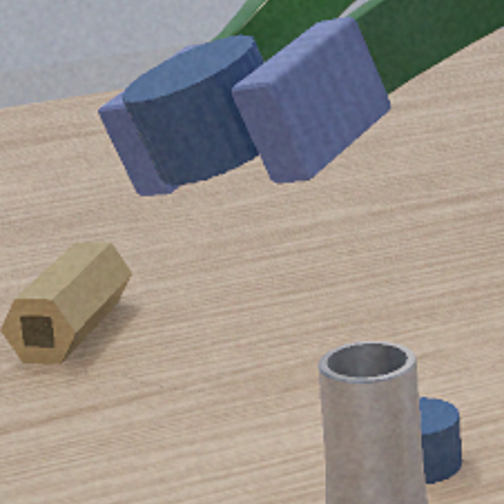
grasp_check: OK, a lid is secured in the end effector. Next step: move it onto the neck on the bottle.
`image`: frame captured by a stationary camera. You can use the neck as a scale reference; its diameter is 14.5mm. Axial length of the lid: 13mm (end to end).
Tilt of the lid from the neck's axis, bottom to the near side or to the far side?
far side

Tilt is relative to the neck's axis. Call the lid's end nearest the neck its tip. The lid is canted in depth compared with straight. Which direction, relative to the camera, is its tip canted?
Away from the camera

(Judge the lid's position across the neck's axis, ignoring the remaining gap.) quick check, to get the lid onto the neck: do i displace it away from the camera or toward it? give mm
toward the camera, 7 mm

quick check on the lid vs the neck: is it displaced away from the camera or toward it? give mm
away from the camera, 7 mm

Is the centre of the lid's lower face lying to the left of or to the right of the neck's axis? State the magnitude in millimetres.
left, 18 mm

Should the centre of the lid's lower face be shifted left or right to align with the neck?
right
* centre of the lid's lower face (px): (225, 150)
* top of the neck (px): (367, 360)
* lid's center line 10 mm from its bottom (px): (197, 89)
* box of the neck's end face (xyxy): [317, 340, 416, 381]
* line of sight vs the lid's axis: 73°
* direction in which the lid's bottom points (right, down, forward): [0.38, 0.87, 0.31]
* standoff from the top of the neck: 32 mm
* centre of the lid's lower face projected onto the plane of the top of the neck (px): (244, 350)
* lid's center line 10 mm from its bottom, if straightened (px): (219, 83)
